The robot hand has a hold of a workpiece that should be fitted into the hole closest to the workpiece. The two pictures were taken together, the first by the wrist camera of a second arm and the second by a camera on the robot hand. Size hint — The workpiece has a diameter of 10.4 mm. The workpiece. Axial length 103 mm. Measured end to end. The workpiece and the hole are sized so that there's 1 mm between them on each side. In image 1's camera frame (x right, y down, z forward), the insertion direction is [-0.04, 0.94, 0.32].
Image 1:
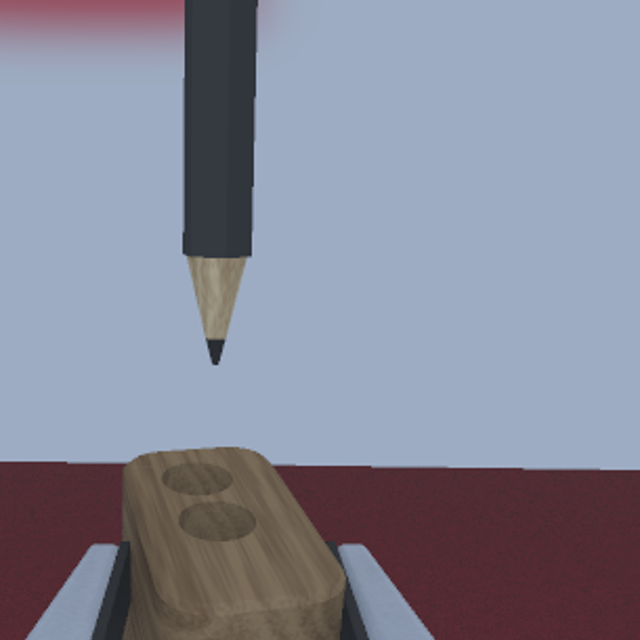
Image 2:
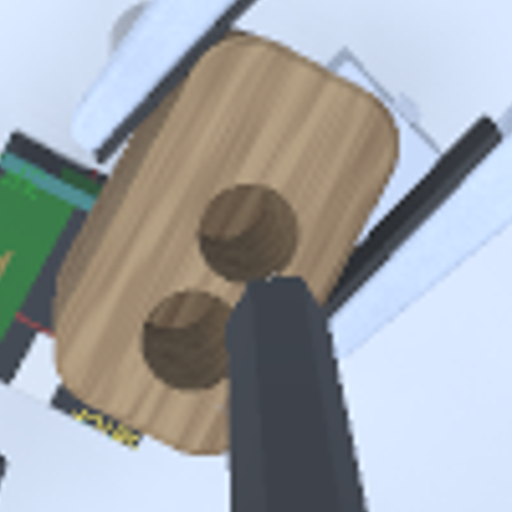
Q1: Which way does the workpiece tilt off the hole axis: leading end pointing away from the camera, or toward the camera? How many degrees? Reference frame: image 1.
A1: 7 degrees toward
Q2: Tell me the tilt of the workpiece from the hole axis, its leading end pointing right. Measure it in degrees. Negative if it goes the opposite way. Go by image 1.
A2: 1
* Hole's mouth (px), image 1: (217, 520)
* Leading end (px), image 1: (215, 364)
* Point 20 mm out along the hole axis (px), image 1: (222, 403)
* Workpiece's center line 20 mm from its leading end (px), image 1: (217, 228)
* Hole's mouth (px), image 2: (248, 234)
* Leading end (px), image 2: (272, 279)
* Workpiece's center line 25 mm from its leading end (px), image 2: (280, 346)
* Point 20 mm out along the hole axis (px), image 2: (264, 257)
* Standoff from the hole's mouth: 26.0 mm
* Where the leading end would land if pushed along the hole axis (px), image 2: (251, 246)
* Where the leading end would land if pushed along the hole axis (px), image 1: (209, 517)
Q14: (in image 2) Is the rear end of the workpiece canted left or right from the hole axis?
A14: Left
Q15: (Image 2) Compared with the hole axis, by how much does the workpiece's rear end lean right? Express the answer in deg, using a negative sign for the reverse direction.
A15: -4
